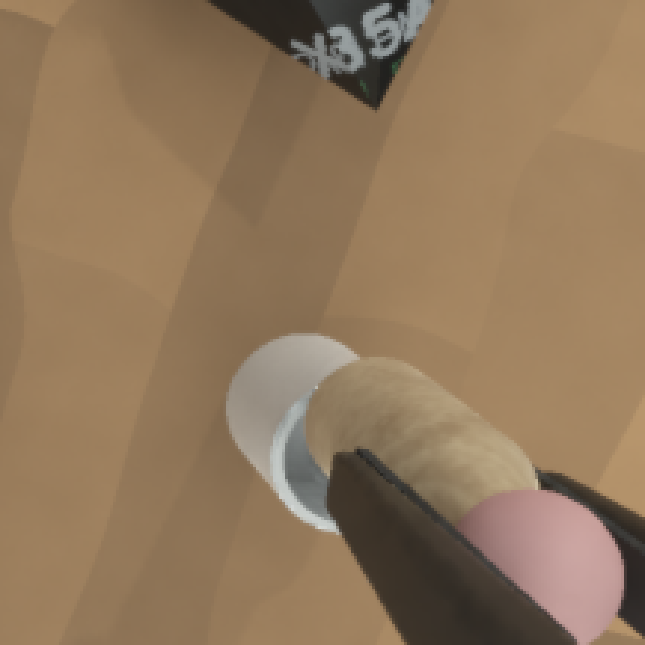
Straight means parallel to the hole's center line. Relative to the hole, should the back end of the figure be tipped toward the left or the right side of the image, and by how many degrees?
Toward the right side, 2 degrees
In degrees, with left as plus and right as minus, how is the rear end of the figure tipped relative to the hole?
+2°
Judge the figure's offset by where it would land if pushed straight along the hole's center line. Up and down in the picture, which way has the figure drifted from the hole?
Up
